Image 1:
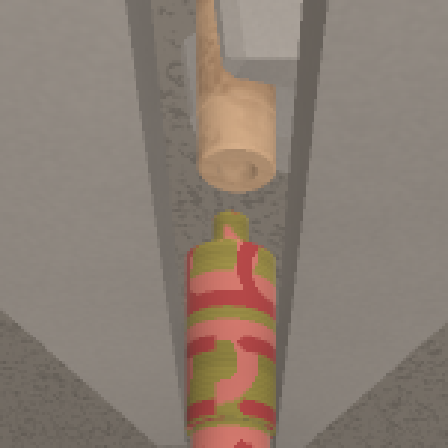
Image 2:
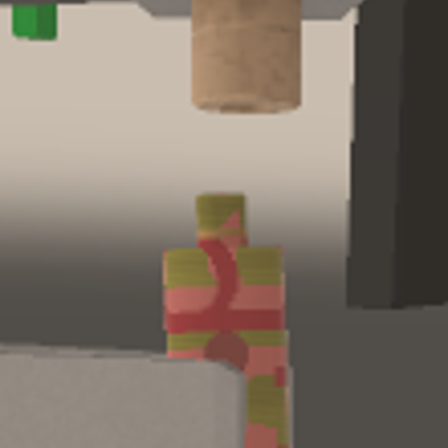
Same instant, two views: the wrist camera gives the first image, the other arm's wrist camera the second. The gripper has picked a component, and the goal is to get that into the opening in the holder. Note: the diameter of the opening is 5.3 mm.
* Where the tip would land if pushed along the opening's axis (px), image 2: (220, 109)
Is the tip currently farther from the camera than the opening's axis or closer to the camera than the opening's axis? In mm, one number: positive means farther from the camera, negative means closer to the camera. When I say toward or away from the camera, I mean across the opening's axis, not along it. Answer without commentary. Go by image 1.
-3
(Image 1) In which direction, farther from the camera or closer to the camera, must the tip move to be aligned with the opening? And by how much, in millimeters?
3 mm farther
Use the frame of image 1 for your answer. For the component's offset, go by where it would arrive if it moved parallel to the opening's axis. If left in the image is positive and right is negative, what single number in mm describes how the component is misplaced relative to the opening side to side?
+1 mm
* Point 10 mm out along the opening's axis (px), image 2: (246, 214)
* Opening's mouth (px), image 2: (246, 107)
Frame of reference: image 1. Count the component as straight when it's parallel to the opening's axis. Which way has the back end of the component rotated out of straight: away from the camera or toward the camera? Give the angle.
Away from the camera, 2.3°
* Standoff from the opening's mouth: 8 mm
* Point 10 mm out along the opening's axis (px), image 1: (237, 248)
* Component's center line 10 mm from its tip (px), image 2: (224, 299)
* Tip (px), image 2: (220, 195)
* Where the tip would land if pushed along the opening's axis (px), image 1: (230, 157)
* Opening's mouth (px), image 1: (236, 171)
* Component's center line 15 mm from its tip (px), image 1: (230, 340)
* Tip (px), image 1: (230, 220)
